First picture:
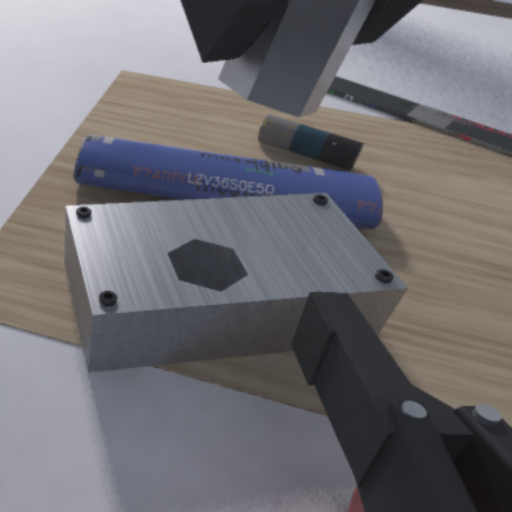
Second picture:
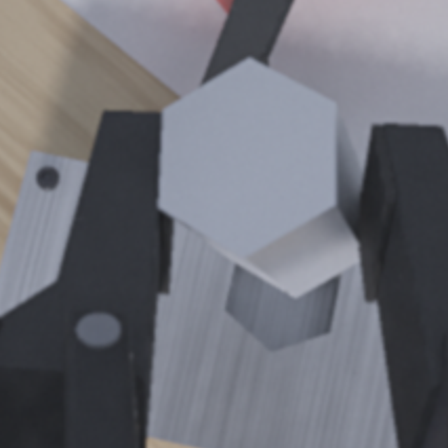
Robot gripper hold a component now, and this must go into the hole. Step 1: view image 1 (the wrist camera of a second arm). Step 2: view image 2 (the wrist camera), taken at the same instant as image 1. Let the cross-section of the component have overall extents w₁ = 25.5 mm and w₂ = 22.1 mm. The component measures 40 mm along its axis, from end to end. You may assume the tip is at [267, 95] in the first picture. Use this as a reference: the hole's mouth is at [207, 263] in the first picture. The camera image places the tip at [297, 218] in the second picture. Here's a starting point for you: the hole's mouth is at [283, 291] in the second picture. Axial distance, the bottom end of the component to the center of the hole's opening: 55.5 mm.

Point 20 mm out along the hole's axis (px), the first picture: [221, 211]
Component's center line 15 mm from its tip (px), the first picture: [297, 29]
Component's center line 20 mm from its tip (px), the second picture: [275, 191]
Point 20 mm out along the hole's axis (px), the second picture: [290, 275]
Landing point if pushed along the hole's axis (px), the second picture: [277, 275]
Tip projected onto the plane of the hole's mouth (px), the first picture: [216, 269]
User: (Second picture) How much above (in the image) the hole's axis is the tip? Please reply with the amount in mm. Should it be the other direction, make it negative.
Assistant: 3
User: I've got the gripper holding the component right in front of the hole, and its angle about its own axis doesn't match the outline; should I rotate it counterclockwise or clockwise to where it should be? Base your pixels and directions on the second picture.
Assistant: Rotate it 10° clockwise.
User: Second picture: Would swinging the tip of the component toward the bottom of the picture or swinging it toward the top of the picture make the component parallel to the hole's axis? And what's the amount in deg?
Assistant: 1° down
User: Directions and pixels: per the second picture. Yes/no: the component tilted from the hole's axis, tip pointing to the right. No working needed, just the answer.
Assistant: Yes
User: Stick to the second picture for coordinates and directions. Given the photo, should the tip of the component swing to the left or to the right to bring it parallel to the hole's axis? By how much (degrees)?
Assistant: 13° left
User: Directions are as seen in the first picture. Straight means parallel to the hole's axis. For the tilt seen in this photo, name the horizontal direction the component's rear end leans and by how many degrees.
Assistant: Right, 9°
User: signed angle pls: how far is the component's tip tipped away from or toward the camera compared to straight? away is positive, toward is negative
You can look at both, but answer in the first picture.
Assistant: -10°
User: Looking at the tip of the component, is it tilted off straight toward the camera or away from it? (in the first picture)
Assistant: Toward
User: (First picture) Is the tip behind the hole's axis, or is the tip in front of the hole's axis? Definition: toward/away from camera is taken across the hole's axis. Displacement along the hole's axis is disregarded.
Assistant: In front
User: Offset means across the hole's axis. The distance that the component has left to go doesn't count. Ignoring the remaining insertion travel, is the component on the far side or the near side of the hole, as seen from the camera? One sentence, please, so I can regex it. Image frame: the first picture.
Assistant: It is on the near side.
